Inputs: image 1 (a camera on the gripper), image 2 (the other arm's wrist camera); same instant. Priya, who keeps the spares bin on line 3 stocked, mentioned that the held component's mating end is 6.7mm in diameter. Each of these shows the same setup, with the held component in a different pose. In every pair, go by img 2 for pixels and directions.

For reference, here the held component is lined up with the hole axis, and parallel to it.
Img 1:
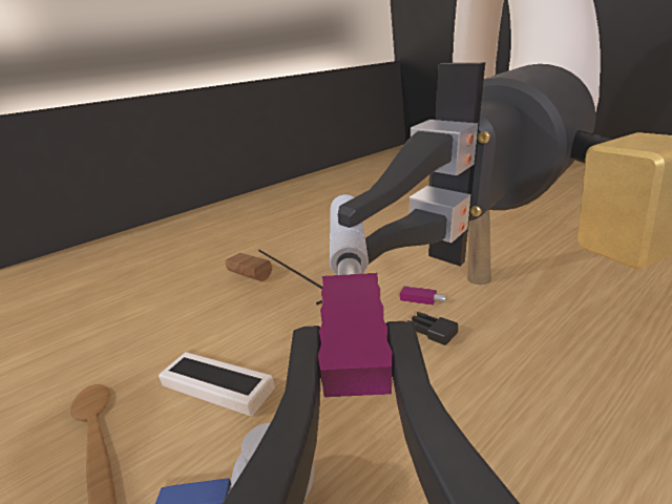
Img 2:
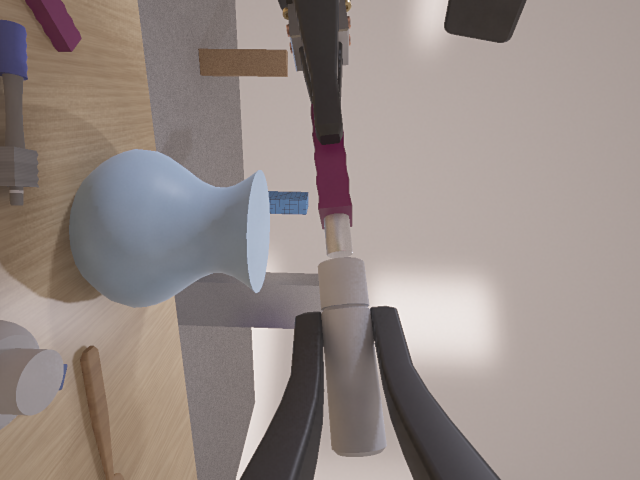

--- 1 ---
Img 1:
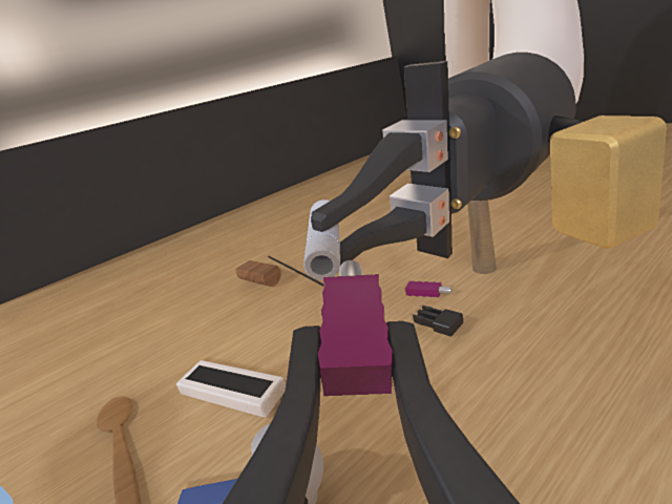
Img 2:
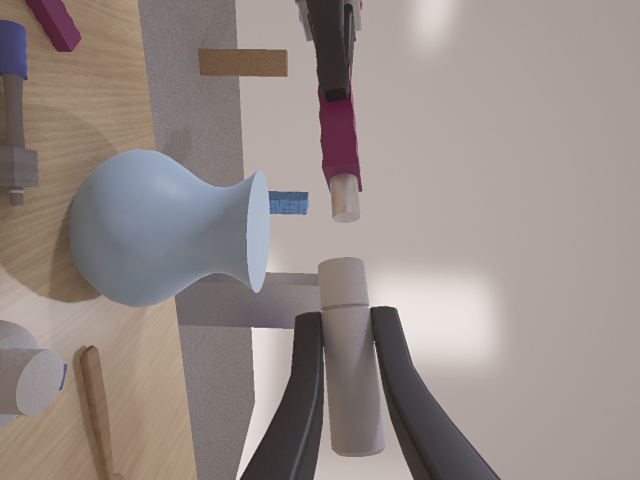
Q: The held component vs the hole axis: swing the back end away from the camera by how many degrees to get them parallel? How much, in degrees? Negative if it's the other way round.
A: 0
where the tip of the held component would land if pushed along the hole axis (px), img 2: [350, 251]
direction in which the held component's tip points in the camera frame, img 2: [0.04, 0.93, -0.36]
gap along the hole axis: 8.3 mm
